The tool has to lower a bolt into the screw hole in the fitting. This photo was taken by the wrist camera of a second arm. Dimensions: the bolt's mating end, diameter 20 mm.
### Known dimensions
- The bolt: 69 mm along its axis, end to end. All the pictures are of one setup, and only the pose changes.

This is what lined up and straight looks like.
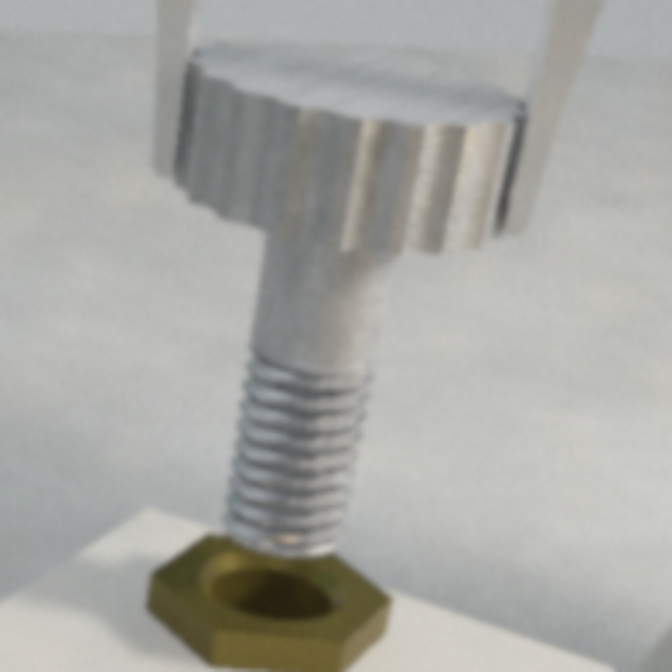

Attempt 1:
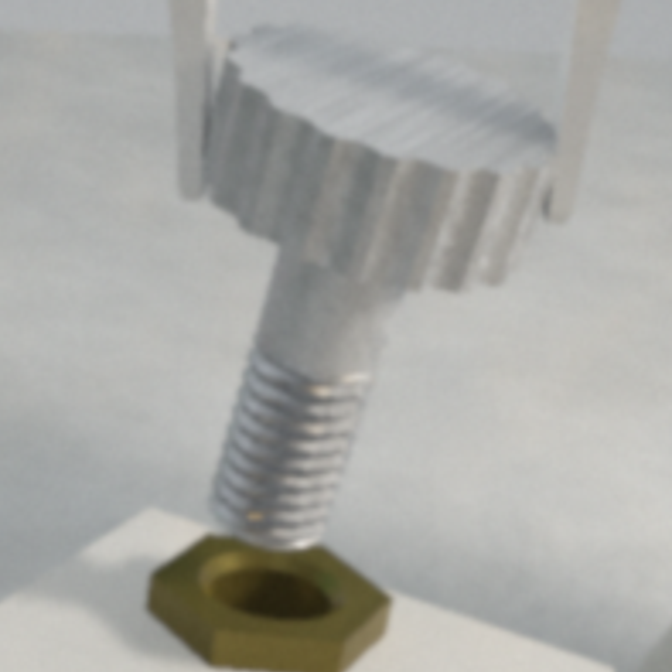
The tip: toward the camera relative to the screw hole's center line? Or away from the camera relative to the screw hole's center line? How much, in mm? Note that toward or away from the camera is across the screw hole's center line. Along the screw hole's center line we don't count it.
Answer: Away, 2 mm
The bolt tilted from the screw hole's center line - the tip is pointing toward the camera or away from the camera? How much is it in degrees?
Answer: Away, 6.9°

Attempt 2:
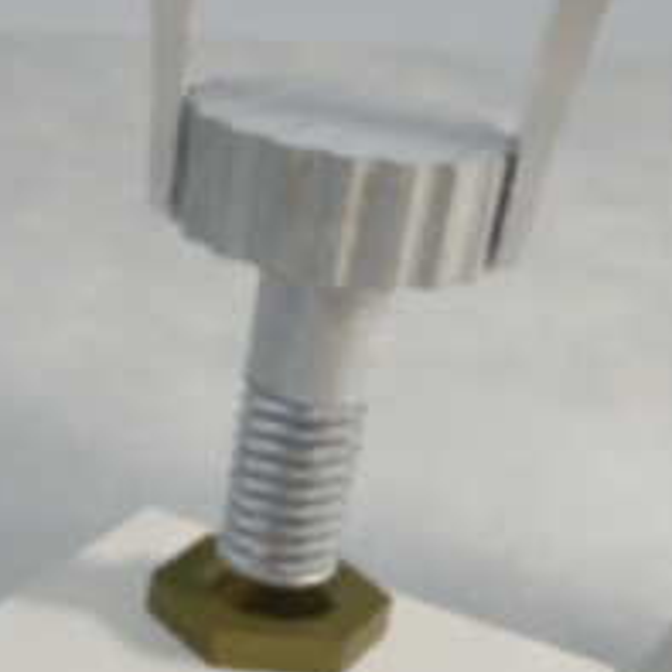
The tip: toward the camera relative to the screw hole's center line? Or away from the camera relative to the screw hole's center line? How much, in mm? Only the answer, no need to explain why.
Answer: 0 mm
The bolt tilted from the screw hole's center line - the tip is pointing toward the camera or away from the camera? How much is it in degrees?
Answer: 0.0°
